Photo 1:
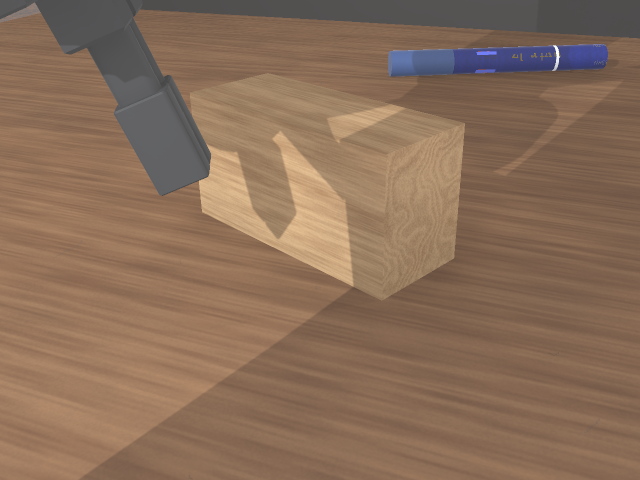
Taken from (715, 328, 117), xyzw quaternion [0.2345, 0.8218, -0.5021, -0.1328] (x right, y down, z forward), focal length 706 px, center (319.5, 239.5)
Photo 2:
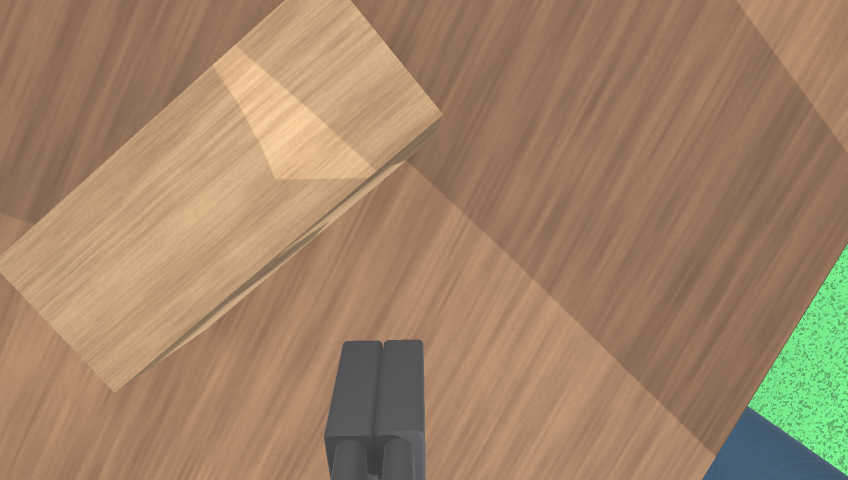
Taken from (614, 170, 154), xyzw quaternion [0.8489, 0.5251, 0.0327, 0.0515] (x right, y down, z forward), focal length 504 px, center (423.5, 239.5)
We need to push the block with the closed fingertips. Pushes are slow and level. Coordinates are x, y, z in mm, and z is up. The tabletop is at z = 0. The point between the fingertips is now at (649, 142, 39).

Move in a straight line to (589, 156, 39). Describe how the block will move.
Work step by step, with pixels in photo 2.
The push goes from (384, 365) to (317, 100).
In photo 2, it goes mostly up.
The center of mass is at (252, 188). Projected to the push's height, it's at (229, 189).
The push's line passes right of the center of mass.
Pushing up, right of the center of mass, turns it counterclockwise.
Answer: It slides, and turns counterclockwise by about 30° (seen from above).

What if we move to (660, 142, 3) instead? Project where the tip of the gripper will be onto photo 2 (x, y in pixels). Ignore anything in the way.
(408, 350)

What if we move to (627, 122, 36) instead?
(270, 314)

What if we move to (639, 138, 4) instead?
(366, 299)
